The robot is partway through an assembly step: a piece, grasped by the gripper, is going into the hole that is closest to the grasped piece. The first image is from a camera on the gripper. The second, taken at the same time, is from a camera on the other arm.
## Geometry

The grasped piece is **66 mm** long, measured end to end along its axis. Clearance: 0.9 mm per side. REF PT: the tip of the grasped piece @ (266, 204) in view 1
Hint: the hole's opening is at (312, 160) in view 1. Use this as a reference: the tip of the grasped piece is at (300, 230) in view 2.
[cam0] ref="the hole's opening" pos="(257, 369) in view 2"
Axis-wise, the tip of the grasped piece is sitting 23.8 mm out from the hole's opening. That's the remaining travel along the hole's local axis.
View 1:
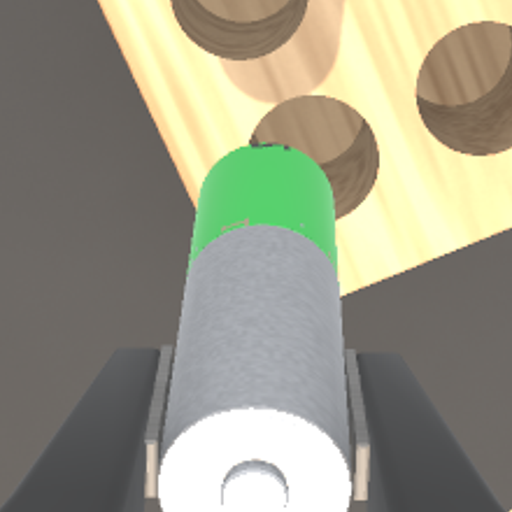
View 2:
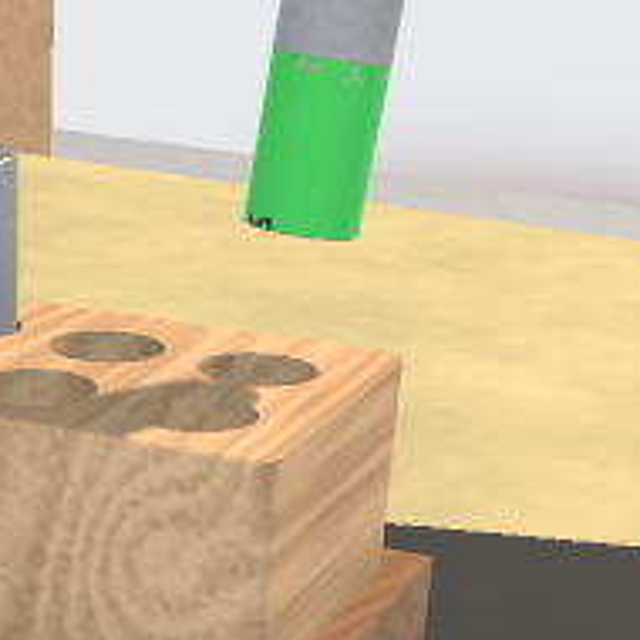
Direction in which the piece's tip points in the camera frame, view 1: [0.00, -0.48, 0.88]
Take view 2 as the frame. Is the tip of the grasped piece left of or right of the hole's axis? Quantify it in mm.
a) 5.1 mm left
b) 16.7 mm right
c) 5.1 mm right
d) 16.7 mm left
c
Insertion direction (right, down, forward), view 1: [-0.02, -0.36, 0.93]
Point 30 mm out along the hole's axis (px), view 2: (271, 183)
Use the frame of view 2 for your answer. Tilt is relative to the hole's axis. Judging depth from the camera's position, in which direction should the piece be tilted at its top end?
Toward the camera's position
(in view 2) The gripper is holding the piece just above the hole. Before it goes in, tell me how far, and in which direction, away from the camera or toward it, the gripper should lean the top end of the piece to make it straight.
5 degrees, toward the camera
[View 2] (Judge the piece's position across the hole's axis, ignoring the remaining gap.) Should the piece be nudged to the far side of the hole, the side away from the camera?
Yes
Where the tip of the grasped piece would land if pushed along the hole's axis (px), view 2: (288, 378)
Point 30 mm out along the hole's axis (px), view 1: (319, 219)
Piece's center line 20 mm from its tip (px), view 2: (324, 97)
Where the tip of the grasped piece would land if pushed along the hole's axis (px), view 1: (266, 160)
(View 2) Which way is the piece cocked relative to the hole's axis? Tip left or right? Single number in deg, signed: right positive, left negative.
-6
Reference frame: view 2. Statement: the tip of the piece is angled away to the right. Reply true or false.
false
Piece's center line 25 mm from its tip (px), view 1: (262, 291)
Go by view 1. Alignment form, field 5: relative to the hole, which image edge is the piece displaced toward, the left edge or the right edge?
Left edge
